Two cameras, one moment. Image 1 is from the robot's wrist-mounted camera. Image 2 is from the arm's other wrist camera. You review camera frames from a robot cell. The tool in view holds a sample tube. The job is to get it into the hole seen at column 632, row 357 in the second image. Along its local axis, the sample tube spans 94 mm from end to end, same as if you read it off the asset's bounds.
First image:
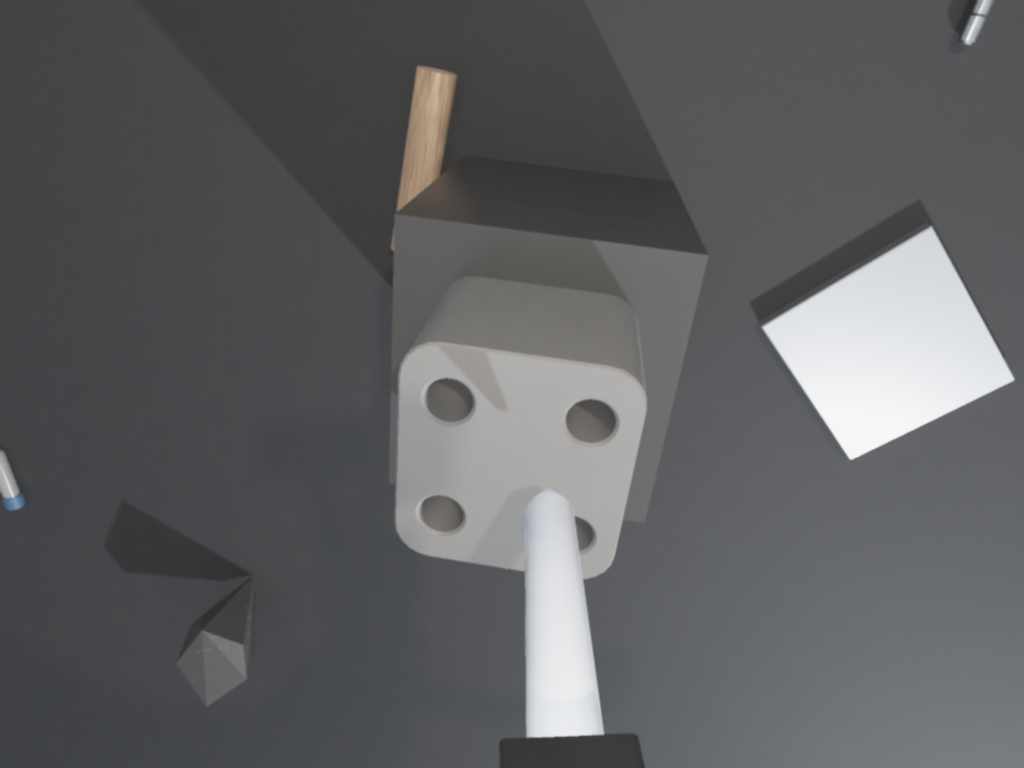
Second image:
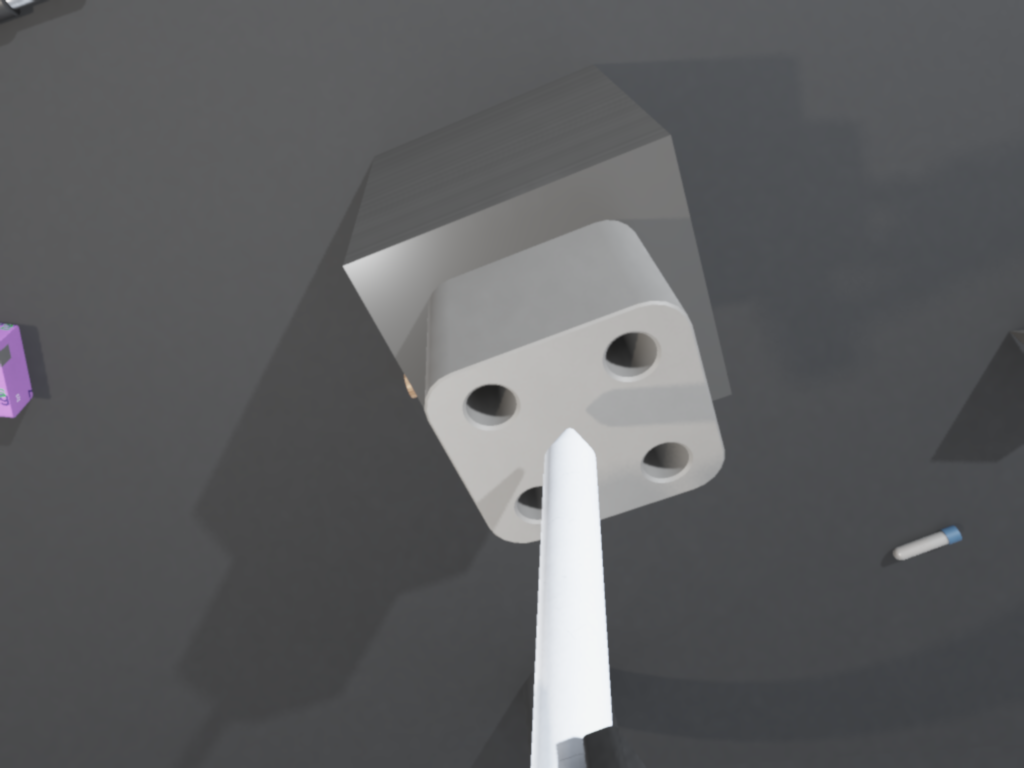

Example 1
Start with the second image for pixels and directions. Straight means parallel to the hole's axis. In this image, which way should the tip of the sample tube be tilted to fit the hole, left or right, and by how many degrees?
Left, 7 degrees
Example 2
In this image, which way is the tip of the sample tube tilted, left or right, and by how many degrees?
Right, 7 degrees
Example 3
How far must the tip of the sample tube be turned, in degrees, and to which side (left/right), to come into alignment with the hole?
7 degrees, left
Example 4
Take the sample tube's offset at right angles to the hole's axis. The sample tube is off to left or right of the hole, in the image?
Left
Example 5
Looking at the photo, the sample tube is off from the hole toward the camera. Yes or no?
No
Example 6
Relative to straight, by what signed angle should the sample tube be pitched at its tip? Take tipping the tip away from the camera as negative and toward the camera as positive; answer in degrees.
+5°
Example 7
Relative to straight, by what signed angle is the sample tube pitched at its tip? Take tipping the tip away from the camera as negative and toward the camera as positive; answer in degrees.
-5°
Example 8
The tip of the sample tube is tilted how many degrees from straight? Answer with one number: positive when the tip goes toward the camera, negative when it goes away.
-5°
